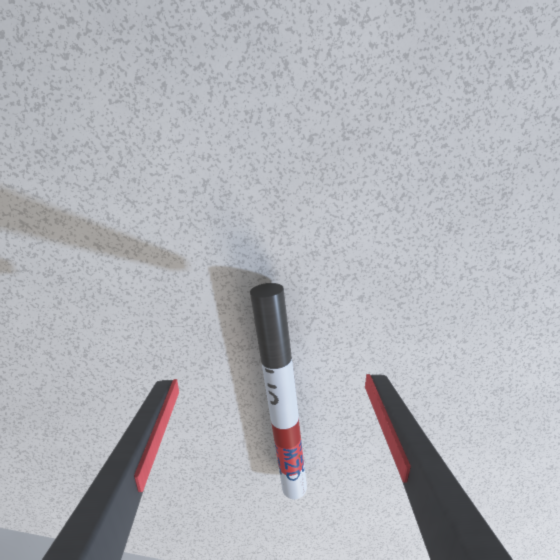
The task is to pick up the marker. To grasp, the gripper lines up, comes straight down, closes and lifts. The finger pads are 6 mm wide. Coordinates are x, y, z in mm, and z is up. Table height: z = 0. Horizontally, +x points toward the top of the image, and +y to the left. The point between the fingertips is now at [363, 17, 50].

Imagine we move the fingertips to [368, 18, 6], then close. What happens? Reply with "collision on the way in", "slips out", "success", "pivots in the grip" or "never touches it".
success

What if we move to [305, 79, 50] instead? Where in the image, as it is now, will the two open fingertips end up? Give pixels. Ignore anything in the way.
[50, 494] and [212, 488]

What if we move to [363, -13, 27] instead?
[260, 346] and [415, 343]

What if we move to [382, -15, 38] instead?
[264, 322] and [442, 319]

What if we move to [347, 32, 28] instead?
[162, 379] and [315, 375]
